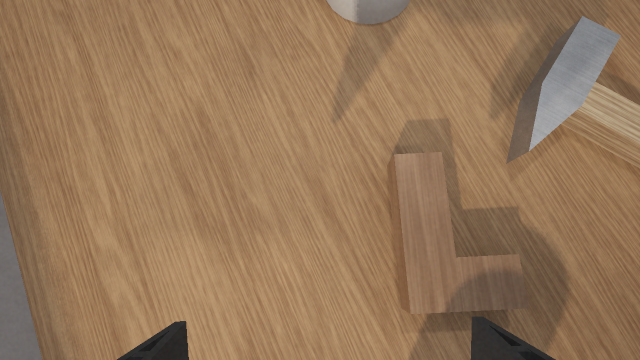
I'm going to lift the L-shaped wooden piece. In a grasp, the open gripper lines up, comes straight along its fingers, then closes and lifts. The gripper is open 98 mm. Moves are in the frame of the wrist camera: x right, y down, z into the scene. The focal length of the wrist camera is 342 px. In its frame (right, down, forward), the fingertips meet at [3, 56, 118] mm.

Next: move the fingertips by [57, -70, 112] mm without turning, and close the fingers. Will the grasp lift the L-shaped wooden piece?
Yes.

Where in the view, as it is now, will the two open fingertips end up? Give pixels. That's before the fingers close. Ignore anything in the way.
[336, 160] and [482, 157]

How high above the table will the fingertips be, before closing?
11 mm
